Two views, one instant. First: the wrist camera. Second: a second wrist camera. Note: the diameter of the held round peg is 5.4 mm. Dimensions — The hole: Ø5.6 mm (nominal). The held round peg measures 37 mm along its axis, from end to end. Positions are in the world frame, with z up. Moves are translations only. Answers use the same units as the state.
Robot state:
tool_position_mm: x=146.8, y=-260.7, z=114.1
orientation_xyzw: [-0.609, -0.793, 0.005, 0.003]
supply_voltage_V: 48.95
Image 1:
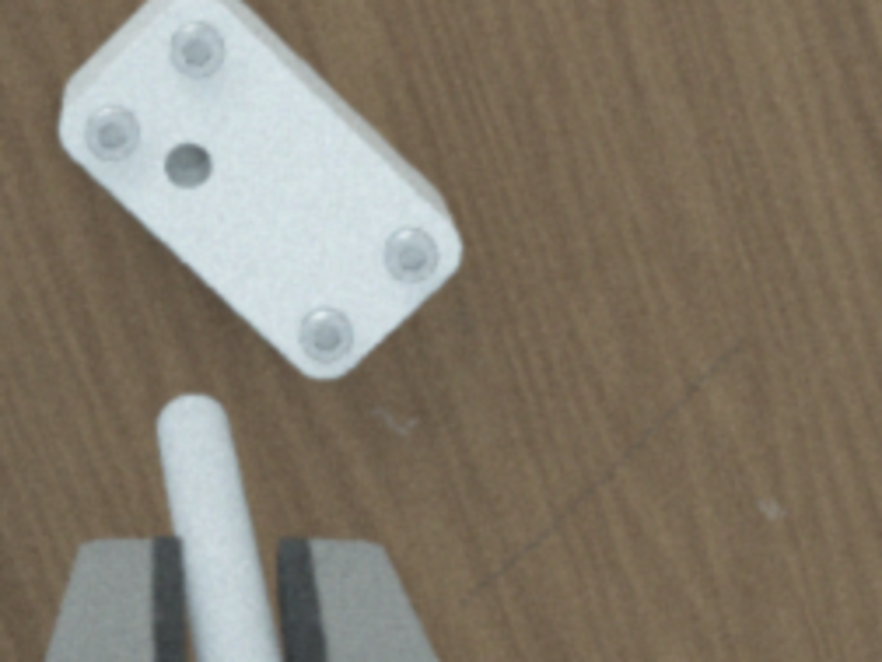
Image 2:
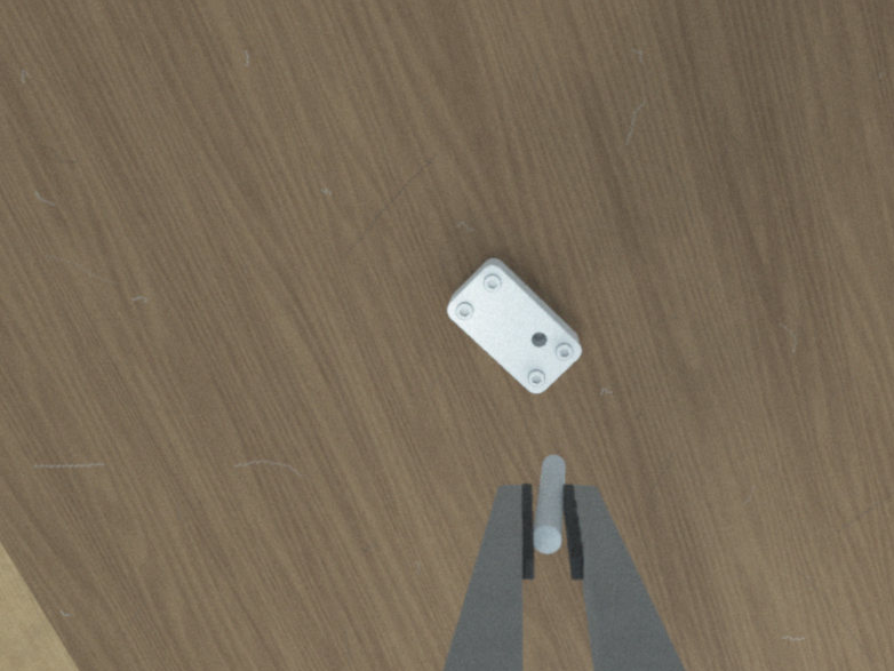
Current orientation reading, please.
[-0.609, -0.793, 0.005, 0.003]
